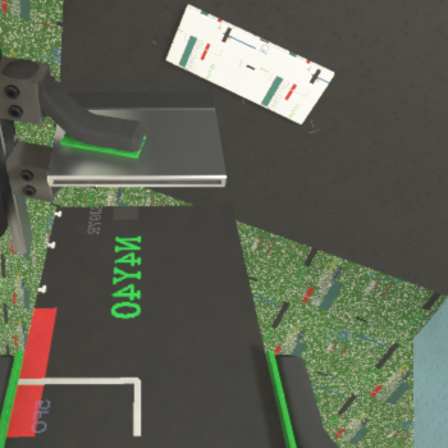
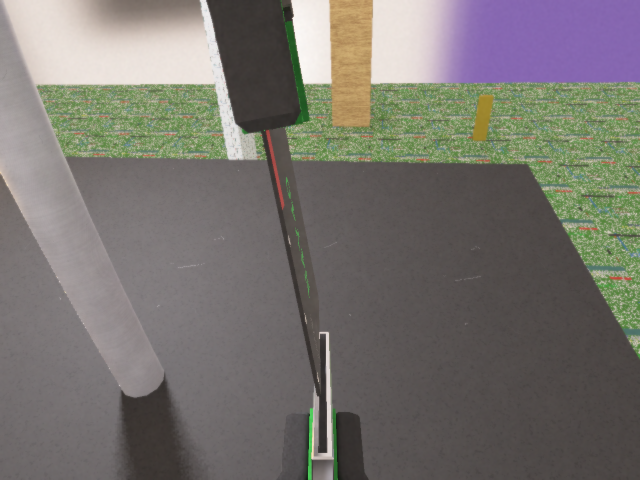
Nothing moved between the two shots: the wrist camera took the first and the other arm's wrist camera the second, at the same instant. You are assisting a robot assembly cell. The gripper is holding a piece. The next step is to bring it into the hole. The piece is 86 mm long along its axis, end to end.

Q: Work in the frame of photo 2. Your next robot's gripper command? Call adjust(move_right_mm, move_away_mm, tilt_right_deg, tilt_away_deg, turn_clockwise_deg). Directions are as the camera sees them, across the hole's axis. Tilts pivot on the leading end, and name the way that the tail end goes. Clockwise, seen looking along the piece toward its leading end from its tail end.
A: adjust(1.2, -2.3, 10, 0, 1)
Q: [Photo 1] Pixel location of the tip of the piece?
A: [144, 206]
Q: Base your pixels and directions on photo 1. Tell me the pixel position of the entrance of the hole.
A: [137, 182]
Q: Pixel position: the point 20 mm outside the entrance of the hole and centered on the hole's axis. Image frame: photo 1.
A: [136, 229]
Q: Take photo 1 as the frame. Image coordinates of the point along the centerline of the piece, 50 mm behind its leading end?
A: [144, 337]
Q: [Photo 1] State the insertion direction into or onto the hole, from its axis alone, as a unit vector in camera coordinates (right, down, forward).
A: [-0.01, -0.65, 0.76]
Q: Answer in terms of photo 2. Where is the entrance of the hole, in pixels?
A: [322, 380]
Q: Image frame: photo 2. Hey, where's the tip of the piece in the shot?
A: [318, 336]
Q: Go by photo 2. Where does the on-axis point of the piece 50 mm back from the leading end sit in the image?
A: [280, 153]
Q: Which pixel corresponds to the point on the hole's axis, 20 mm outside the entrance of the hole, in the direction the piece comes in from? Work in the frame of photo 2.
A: [322, 313]
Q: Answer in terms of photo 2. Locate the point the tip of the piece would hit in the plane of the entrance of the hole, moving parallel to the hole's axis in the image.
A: [318, 375]
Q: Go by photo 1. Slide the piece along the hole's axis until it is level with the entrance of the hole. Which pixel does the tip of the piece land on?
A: [144, 179]
